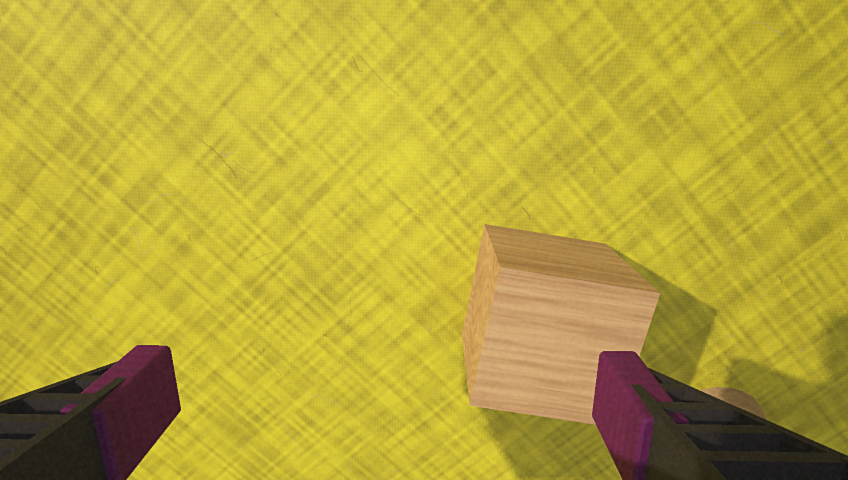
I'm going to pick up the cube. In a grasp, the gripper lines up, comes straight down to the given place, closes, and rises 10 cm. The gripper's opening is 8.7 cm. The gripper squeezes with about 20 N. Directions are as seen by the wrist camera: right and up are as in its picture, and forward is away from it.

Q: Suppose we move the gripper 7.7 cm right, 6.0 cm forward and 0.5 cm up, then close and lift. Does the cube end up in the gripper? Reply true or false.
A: false
